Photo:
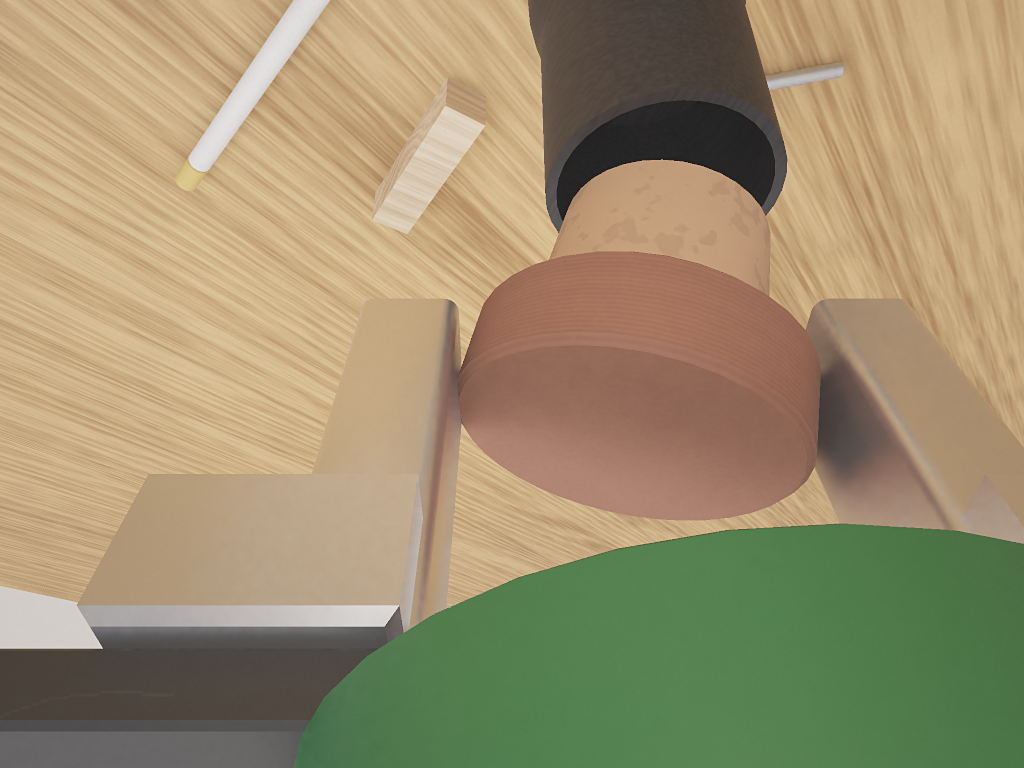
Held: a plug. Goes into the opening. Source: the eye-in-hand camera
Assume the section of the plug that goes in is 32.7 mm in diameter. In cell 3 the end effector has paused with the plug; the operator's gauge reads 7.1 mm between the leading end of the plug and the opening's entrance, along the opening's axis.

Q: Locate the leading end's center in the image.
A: (663, 240)
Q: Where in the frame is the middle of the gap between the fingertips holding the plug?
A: (628, 354)
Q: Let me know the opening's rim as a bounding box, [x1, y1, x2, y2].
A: [556, 100, 775, 261]
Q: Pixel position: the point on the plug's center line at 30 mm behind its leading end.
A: (631, 406)
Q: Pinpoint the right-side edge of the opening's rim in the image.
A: (775, 168)
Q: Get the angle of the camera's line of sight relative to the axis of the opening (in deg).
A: 45.1°
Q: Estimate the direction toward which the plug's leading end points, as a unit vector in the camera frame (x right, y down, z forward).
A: [0.25, -0.83, 0.50]
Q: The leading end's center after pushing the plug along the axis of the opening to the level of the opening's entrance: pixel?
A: (659, 206)
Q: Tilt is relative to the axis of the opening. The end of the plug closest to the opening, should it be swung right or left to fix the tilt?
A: It should be swung left.
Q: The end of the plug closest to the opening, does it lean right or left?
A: It leans right.
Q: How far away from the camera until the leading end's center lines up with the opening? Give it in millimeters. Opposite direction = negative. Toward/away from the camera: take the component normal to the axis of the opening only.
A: -3
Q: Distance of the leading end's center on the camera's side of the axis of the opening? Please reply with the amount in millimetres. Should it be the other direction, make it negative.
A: -3
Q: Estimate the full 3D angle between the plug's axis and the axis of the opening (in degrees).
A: 14.4°
